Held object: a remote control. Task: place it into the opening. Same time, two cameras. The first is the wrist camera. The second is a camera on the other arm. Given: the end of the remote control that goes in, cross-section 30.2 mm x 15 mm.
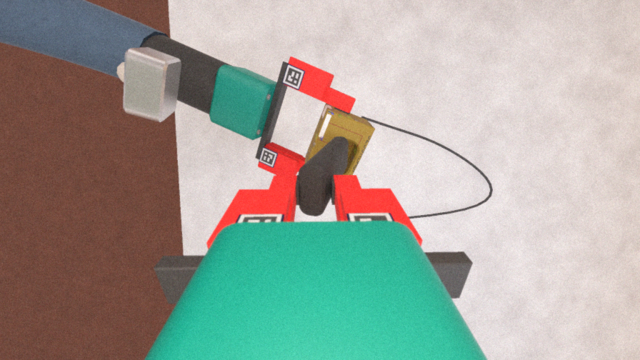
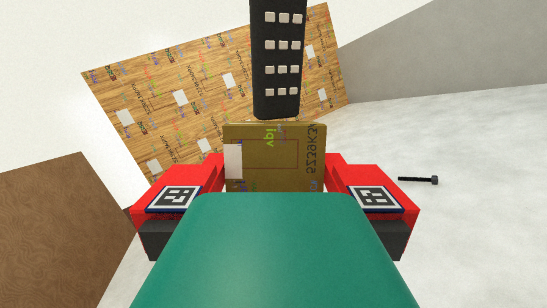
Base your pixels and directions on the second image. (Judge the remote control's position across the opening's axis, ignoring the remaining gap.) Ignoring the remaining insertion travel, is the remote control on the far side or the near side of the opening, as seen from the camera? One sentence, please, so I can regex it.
It is on the near side.

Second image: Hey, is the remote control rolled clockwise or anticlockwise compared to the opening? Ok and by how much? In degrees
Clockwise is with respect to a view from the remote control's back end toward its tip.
anticlockwise, 21°

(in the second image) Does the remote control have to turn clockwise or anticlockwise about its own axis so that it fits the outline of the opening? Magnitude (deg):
clockwise, 21°

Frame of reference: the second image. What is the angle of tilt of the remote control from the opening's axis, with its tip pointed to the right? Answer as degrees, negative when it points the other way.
-1

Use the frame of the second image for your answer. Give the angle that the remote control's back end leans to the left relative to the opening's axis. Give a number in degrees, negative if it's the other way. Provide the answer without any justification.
-1

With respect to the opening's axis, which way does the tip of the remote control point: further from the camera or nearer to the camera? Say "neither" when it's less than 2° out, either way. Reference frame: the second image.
further

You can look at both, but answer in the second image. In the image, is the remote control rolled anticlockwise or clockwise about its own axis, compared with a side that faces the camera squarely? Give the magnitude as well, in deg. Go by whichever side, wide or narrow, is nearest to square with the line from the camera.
anticlockwise, 22°

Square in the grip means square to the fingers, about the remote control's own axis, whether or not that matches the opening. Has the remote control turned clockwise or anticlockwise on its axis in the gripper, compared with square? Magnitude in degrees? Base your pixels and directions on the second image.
clockwise, 1°
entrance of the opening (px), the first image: (343, 158)
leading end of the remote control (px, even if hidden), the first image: (339, 153)
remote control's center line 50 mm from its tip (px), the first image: (327, 170)
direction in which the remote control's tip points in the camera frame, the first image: [0.24, -0.35, 0.91]
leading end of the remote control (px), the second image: (276, 116)
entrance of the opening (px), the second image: (283, 121)
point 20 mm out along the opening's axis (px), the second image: (283, 91)
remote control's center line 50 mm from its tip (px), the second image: (278, 26)
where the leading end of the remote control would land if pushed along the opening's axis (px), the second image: (276, 122)
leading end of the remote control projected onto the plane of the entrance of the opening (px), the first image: (339, 151)

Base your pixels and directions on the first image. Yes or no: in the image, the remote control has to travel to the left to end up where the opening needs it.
No

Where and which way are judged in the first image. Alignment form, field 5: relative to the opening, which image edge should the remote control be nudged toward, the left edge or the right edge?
Right edge
